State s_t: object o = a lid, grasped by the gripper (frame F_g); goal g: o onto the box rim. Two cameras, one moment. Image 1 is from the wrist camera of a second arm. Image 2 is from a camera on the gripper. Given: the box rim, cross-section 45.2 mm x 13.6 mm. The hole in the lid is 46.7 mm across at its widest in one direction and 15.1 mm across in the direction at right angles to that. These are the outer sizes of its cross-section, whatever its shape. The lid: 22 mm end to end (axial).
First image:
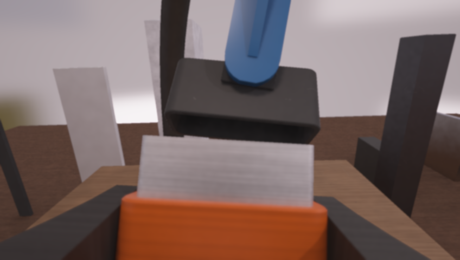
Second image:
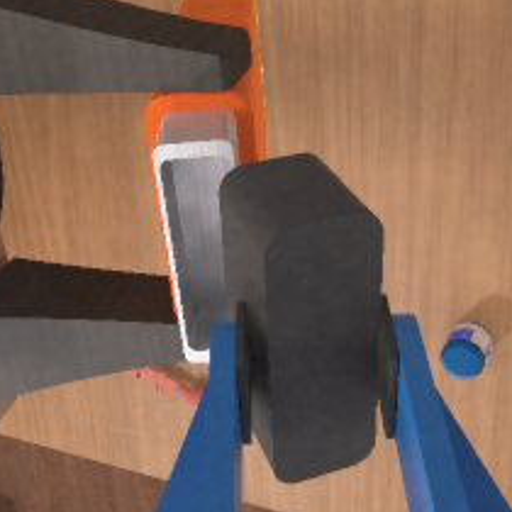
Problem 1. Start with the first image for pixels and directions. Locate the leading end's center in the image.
(240, 130)
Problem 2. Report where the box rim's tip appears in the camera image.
(228, 141)
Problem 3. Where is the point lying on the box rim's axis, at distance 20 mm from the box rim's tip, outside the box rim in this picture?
(232, 74)
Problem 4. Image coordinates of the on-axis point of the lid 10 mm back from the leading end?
(242, 105)
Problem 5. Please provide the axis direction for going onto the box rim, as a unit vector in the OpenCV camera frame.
[-0.06, 0.99, -0.12]
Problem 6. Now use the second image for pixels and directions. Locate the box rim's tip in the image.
(207, 259)
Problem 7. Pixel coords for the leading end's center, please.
(276, 286)
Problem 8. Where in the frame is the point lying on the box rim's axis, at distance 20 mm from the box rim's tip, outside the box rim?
(201, 322)
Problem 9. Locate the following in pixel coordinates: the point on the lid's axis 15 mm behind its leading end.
(309, 335)
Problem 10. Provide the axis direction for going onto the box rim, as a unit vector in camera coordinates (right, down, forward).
[-0.01, -0.48, 0.88]
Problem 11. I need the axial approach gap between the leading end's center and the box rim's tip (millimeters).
5
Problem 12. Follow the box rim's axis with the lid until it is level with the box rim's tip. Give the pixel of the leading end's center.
(275, 272)
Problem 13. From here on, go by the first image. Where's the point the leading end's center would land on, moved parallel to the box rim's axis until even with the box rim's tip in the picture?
(239, 144)
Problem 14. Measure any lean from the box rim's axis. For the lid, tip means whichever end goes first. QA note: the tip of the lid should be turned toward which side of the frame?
Right
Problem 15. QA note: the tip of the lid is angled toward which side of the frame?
Left
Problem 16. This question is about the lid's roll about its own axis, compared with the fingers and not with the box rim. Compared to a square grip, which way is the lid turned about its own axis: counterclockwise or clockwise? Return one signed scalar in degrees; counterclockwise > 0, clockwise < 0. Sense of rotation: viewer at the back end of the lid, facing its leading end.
-1
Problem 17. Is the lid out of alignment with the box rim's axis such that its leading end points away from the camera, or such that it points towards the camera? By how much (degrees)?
19° towards
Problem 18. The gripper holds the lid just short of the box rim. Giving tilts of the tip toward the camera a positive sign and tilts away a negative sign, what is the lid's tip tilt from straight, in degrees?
+19°
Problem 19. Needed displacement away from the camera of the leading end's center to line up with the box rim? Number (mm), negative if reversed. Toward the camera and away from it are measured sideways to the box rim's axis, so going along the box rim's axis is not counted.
-12
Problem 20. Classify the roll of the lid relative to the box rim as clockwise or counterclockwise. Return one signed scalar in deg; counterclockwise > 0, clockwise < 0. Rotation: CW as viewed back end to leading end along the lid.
-2
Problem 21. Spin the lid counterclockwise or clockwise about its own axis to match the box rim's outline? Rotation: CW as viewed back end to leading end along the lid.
counterclockwise
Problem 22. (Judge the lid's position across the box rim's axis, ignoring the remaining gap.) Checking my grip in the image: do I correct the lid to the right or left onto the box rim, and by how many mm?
Left, 3 mm
